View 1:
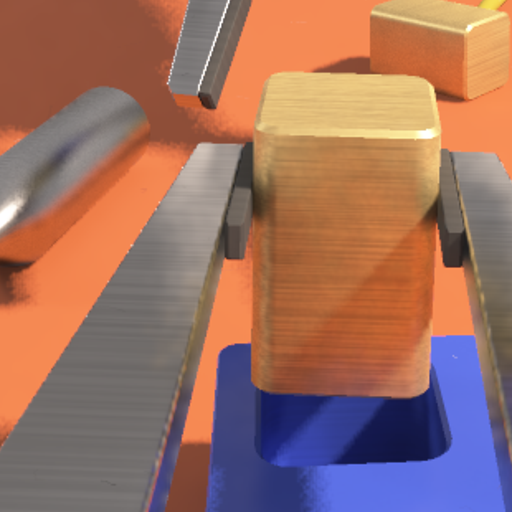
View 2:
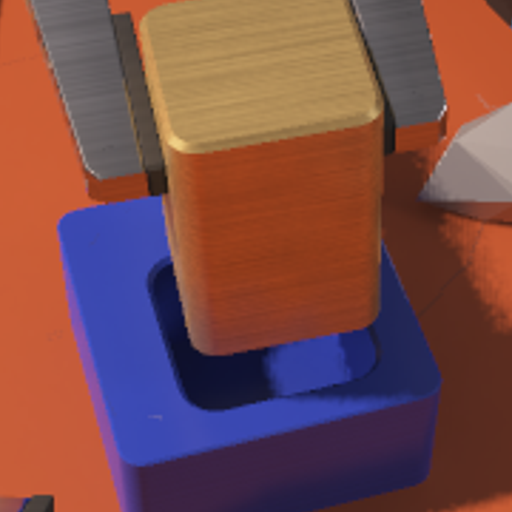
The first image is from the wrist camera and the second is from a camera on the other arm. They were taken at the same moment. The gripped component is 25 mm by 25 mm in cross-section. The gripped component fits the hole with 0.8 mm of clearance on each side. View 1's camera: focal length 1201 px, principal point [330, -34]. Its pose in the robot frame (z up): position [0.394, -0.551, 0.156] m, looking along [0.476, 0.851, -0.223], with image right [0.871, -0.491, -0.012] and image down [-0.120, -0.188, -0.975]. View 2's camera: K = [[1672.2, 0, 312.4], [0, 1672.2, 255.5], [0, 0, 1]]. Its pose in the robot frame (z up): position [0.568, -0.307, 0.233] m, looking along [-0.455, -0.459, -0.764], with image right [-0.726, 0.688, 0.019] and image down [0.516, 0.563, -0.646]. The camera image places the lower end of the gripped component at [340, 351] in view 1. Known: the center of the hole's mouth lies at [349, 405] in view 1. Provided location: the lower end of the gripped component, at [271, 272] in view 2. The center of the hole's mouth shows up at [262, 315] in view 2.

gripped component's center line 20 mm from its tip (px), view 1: [344, 225]
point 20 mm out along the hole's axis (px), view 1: [348, 282]
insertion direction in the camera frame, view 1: [0.01, 0.97, 0.22]
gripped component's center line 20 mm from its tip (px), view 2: [265, 170]
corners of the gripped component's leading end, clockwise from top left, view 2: [170, 223], [336, 193], [377, 324], [200, 358]
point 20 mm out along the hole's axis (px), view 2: [261, 218]
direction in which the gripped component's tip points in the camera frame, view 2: [0.02, 0.64, 0.77]
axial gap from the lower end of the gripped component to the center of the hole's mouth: 8.8 mm
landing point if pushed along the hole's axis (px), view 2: [271, 313]
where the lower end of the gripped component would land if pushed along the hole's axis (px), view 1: [341, 405]
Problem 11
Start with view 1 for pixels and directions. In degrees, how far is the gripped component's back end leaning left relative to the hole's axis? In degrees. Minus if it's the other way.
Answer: -2.2
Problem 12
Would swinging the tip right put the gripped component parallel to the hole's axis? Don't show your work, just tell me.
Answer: yes
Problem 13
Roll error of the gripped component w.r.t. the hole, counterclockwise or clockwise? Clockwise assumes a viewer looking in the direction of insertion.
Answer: clockwise
